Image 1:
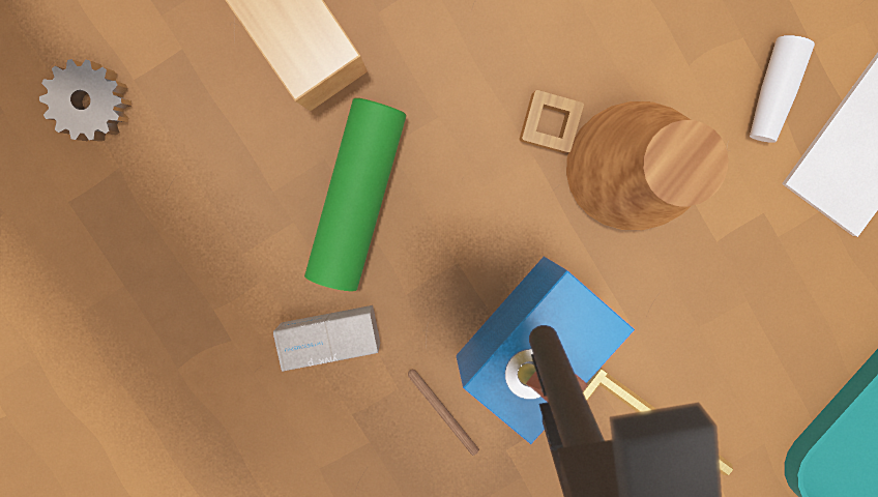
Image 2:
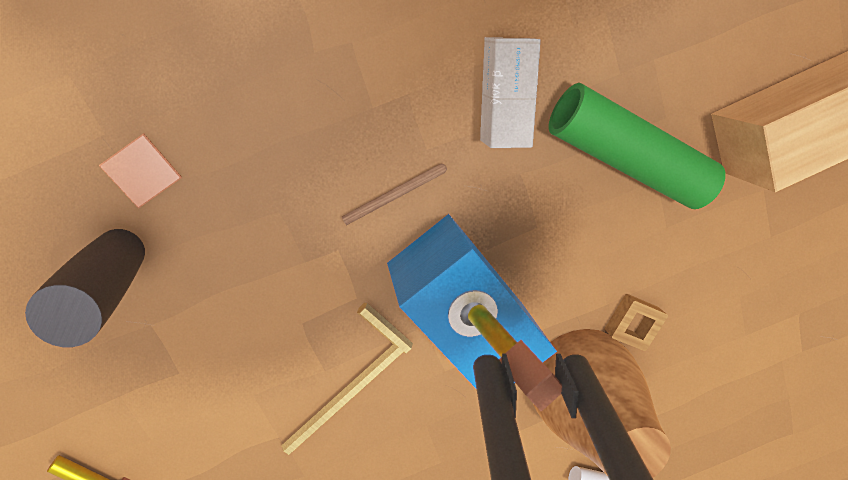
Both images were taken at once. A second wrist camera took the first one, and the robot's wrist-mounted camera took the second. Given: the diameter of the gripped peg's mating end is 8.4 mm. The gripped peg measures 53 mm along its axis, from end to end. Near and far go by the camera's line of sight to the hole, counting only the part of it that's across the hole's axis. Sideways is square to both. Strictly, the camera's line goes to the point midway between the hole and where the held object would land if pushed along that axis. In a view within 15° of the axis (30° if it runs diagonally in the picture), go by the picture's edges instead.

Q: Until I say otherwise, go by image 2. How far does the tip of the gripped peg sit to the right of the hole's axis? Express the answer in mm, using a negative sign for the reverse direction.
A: 1.5
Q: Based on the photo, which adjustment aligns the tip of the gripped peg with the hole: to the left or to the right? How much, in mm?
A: 1.5 mm left
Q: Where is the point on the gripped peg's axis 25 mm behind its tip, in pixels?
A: (506, 347)
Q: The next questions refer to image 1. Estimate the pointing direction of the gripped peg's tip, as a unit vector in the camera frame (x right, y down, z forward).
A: [-0.08, 0.12, 0.99]
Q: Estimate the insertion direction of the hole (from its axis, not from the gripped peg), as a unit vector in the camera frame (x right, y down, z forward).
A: [-0.04, -0.11, 0.99]
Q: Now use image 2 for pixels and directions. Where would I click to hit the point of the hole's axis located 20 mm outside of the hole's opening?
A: (485, 338)
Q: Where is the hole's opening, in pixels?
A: (473, 314)
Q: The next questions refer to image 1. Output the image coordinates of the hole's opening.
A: (530, 374)
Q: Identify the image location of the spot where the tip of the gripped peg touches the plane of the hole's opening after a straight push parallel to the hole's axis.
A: (526, 372)
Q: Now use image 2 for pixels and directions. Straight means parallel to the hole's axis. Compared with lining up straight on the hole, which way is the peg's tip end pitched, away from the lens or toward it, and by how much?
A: Toward the lens, 10°
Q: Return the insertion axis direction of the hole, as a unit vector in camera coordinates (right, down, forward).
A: [-0.16, -0.34, 0.92]
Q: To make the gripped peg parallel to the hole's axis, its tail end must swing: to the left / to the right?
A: left
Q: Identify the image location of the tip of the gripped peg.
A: (476, 313)
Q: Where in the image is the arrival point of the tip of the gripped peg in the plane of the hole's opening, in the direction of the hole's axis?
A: (475, 311)
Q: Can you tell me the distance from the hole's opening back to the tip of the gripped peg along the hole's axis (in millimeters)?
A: 1.9
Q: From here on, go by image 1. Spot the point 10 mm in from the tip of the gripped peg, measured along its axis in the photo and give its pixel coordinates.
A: (533, 376)
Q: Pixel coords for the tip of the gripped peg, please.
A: (527, 374)
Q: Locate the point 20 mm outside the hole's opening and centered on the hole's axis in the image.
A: (540, 390)
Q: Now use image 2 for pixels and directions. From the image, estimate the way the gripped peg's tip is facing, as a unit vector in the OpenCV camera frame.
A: [-0.37, -0.41, 0.84]
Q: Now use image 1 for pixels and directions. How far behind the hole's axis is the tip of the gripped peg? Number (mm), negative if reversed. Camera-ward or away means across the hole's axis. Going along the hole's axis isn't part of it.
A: -1.4
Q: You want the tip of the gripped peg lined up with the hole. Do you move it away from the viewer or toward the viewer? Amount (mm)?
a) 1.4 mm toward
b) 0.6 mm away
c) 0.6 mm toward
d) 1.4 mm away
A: d
